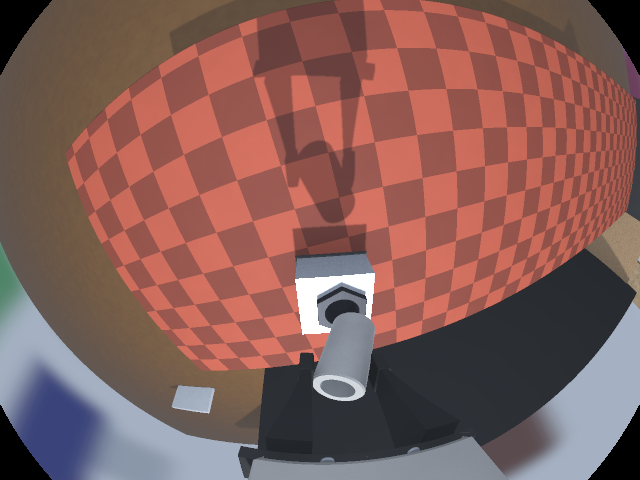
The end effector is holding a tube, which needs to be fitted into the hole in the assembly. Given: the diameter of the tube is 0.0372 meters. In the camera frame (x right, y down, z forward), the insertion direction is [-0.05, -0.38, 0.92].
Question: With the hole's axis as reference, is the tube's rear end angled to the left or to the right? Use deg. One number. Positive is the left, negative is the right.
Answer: +19
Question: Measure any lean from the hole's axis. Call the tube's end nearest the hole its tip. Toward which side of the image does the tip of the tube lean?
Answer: Right
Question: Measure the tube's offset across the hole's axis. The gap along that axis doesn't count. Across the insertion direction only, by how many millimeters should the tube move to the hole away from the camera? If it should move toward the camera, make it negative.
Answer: +20 mm
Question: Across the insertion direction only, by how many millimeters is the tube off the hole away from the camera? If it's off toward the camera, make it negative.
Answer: -20 mm
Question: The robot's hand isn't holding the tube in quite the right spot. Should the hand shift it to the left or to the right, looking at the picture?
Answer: It should shift it to the left.
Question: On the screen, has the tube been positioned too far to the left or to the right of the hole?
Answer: It has been positioned too far to the right.
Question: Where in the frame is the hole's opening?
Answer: (342, 313)
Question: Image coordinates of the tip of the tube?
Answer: (353, 328)
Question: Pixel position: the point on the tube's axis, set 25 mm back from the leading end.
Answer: (348, 349)
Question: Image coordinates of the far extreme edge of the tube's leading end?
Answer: (356, 342)
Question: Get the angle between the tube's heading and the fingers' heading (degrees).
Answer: 29
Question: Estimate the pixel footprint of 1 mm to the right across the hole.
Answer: 0.9
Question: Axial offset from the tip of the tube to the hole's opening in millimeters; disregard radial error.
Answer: 45 mm
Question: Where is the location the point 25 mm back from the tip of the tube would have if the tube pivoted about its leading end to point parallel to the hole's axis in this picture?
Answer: (358, 350)
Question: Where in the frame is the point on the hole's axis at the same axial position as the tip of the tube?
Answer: (348, 344)
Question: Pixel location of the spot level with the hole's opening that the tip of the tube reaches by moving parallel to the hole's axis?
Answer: (345, 297)
